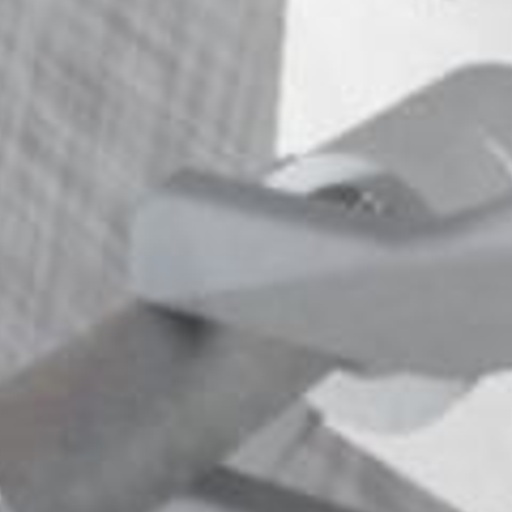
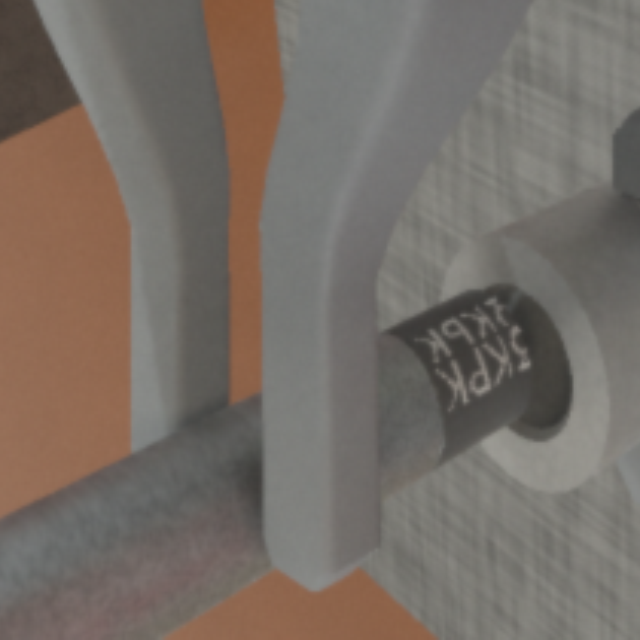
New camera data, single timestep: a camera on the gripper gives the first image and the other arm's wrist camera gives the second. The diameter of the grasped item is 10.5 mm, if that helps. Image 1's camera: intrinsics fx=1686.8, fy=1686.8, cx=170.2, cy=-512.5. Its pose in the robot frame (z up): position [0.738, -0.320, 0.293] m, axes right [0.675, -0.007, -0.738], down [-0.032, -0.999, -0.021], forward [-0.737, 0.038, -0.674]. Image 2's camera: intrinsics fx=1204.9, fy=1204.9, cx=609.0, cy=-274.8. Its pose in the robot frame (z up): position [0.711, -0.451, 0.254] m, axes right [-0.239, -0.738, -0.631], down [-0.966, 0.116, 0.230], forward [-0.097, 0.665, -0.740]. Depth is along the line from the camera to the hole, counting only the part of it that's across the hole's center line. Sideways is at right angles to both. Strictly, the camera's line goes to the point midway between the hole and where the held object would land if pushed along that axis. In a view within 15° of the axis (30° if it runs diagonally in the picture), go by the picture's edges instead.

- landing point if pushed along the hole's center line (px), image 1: (355, 253)
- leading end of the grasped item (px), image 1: (352, 255)
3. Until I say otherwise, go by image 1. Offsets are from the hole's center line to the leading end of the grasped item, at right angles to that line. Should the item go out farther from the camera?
Yes
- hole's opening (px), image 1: (353, 292)
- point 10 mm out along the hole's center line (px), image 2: (422, 416)
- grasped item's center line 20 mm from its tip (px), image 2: (280, 469)
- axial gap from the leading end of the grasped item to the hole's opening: 0.4 mm
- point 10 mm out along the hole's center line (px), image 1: (282, 344)
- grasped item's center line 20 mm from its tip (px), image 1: (198, 363)
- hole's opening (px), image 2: (518, 361)
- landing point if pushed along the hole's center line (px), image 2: (494, 351)
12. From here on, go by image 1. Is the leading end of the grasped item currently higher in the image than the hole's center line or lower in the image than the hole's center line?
higher
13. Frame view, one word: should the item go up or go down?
down
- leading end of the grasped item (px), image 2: (490, 353)
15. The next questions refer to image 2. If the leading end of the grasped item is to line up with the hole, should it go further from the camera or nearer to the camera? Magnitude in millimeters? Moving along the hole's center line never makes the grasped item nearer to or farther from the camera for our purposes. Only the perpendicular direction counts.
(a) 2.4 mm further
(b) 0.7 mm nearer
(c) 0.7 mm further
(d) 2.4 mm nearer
d
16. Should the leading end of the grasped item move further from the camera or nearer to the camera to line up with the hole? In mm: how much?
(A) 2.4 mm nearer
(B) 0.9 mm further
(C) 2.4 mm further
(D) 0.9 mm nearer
A
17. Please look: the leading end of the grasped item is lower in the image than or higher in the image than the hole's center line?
higher
